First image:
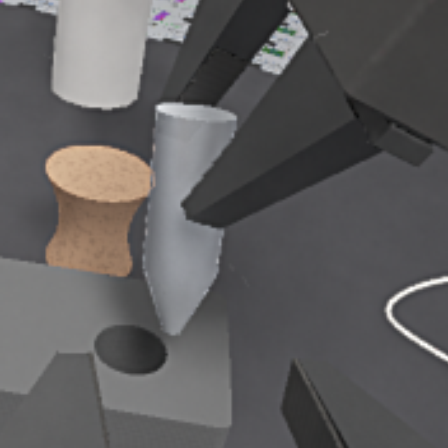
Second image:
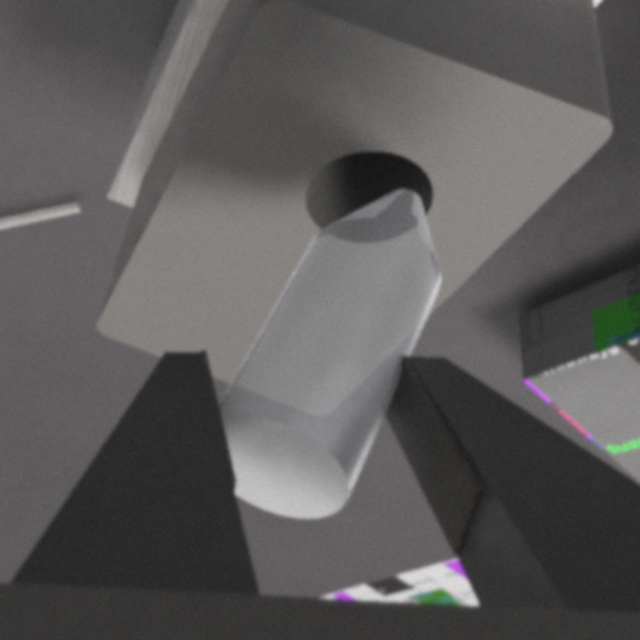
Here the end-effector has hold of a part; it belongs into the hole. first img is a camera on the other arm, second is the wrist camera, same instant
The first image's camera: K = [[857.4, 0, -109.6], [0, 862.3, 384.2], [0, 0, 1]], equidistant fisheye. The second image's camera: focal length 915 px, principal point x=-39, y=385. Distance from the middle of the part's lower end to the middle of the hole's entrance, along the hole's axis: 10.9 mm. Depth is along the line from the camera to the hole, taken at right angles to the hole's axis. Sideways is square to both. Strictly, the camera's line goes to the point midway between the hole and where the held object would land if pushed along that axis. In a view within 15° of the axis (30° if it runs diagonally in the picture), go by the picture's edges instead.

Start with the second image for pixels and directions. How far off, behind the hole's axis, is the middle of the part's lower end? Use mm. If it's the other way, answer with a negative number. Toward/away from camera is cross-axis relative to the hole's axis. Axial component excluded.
-8.3

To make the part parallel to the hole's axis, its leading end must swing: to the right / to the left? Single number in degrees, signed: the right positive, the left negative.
-13.9

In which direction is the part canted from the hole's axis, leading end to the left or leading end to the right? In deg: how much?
Right, 13.9°
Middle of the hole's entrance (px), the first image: x=130, y=349
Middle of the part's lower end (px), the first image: x=171, y=330
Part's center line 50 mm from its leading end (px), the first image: x=191, y=161
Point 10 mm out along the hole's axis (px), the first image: x=136, y=323
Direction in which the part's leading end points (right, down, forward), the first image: [0.02, 0.86, 0.50]
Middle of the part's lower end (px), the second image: x=404, y=201
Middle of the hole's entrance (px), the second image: x=367, y=199
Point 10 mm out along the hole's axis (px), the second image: x=364, y=234
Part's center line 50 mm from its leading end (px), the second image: x=305, y=401
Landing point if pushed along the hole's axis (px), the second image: x=407, y=162
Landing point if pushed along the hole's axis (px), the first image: x=164, y=358
